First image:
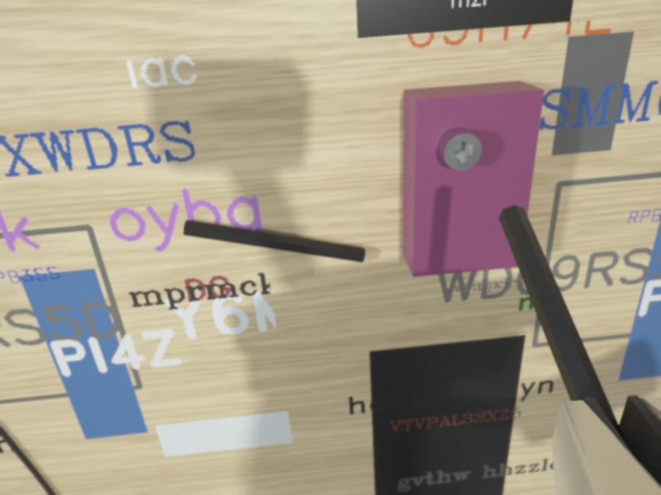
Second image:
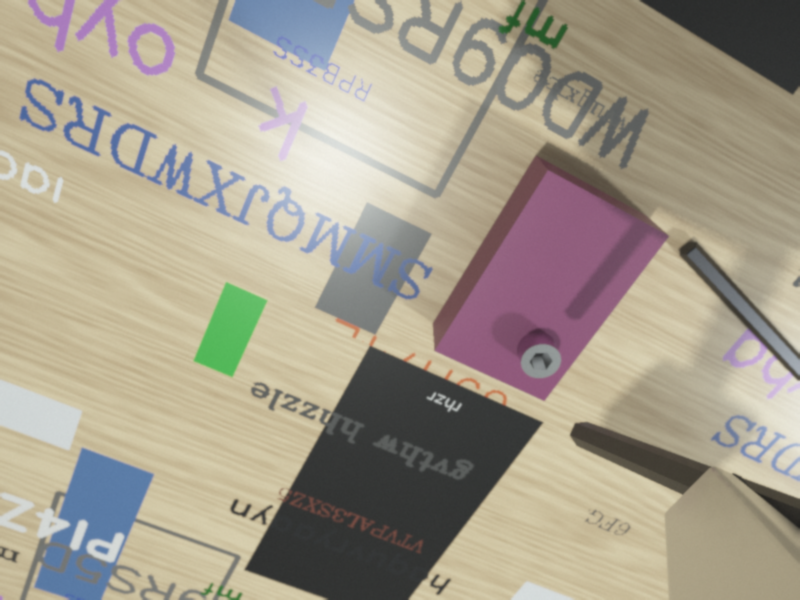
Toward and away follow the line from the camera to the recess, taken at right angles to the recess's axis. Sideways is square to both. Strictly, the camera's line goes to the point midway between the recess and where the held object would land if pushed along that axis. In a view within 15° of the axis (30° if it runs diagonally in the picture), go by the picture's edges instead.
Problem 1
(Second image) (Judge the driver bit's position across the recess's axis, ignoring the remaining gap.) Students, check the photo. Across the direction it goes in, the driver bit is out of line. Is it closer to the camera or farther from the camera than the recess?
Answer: Closer
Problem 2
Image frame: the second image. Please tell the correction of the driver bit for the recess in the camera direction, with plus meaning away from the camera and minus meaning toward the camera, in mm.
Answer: +2 mm
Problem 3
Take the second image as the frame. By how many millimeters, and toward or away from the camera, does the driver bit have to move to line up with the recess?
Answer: 2 mm away from the camera.
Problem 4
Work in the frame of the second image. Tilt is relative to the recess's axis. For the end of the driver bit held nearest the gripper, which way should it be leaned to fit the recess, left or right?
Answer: left
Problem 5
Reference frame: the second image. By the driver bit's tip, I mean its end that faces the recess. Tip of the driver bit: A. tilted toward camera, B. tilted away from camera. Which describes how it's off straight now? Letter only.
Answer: B
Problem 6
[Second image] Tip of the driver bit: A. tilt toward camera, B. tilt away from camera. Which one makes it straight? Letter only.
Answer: A
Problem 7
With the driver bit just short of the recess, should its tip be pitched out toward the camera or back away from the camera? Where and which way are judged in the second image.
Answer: Out toward the camera
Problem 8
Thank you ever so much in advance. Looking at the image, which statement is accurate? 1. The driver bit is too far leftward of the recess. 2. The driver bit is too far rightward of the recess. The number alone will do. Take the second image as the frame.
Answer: 2
